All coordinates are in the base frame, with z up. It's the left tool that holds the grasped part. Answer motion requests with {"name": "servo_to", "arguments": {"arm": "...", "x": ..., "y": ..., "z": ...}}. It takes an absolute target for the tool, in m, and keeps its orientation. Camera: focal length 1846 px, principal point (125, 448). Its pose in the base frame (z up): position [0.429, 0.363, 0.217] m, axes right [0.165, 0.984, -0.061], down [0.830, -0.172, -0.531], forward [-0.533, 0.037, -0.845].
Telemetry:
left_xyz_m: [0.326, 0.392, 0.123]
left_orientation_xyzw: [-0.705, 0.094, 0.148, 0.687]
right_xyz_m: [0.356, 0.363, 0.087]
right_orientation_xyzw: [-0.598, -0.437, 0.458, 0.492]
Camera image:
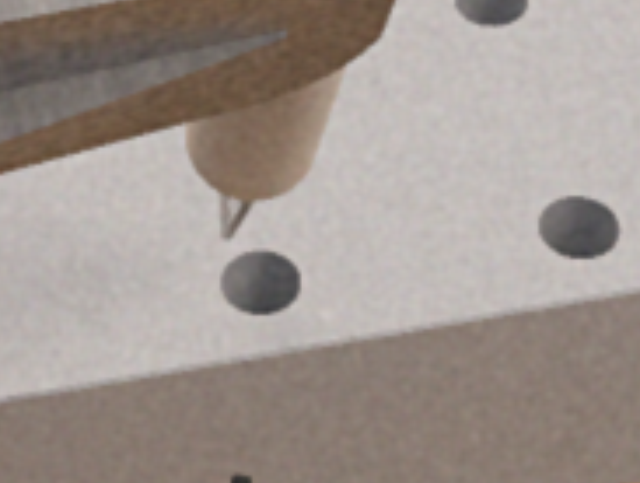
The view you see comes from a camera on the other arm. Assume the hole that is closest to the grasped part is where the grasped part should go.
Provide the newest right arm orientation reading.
[-0.598, -0.437, 0.458, 0.492]
